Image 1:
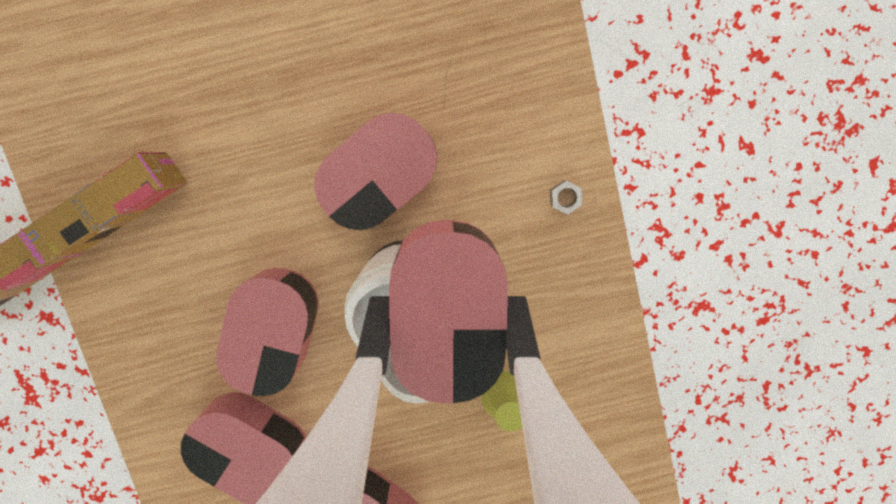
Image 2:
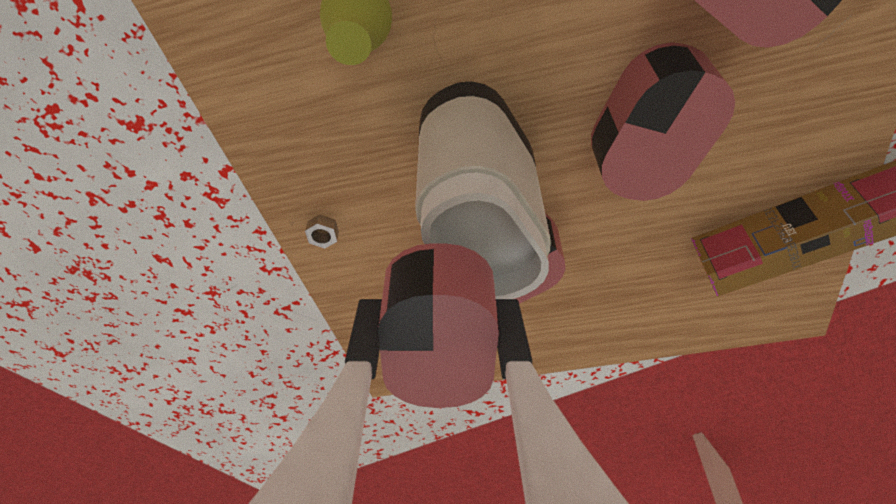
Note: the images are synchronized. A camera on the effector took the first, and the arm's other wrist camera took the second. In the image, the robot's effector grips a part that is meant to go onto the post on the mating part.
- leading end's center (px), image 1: (447, 298)
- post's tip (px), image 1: (404, 340)
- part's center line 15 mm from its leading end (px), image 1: (448, 313)
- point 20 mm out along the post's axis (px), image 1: (400, 361)
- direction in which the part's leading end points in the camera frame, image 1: [-0.01, -0.22, 0.98]
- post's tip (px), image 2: (486, 252)
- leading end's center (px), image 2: (439, 304)
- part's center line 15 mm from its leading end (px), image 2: (438, 339)
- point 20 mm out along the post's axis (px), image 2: (490, 299)
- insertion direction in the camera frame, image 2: [0.01, -0.69, 0.72]
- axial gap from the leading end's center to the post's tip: 7 mm
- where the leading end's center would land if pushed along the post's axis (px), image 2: (439, 288)
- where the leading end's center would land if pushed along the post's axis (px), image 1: (447, 293)
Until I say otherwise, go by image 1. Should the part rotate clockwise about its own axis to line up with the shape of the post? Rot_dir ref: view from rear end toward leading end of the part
no
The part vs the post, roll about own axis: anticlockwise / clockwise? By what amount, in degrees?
32° clockwise
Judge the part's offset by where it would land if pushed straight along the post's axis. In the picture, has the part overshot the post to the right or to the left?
It has overshot to the right.
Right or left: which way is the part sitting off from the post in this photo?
right
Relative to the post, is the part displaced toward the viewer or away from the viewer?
Toward the viewer
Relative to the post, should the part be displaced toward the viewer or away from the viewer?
Away from the viewer
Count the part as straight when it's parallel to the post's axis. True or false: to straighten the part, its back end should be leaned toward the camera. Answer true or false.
true
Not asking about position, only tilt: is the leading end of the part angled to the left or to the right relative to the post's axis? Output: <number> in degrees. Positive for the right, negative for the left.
-1
